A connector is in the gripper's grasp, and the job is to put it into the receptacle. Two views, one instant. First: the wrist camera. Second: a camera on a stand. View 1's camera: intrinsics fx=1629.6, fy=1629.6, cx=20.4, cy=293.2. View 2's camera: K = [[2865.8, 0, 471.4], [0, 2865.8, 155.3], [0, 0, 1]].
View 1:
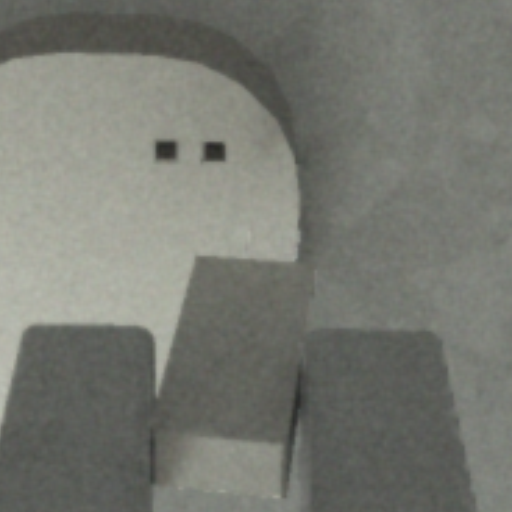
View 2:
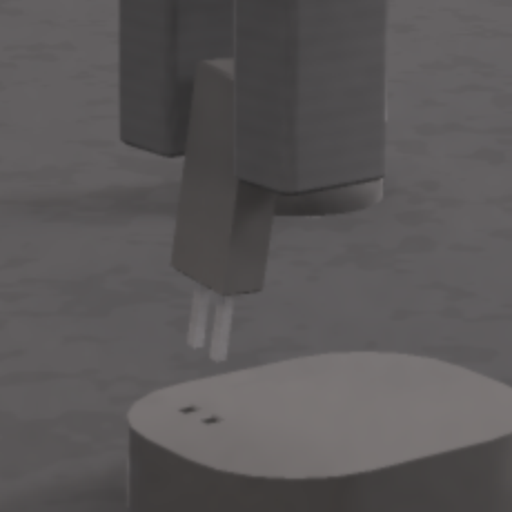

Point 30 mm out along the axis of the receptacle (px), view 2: (200, 82)
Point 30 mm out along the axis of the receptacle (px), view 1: (172, 368)
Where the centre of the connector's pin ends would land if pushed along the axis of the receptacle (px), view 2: (206, 387)
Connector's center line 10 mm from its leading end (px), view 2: (220, 248)
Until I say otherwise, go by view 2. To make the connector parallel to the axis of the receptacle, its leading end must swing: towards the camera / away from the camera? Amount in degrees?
2.9° towards
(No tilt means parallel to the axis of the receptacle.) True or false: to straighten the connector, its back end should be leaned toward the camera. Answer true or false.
false
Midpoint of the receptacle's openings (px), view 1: (190, 152)
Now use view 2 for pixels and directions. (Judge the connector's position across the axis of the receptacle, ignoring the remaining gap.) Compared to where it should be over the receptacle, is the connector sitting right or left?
right
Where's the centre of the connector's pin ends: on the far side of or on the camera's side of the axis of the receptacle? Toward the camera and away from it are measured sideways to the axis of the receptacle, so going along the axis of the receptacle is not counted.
Far side
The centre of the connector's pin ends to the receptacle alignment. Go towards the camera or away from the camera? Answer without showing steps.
Towards
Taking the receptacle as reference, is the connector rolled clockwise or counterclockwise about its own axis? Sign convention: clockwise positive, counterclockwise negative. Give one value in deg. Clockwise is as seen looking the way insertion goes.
-1.6
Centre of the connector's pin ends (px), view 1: (266, 233)
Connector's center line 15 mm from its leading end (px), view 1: (241, 352)
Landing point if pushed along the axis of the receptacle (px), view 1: (266, 213)
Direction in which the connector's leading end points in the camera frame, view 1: [0.23, -0.54, 0.81]
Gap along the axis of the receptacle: 3.4 mm
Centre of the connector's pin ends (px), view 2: (206, 352)
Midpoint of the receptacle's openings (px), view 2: (199, 413)
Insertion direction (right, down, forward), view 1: [0.12, -0.48, 0.87]
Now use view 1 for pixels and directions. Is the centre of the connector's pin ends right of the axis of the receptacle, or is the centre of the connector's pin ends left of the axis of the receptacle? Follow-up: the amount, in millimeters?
5.6 mm right
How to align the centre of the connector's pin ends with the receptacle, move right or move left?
Left
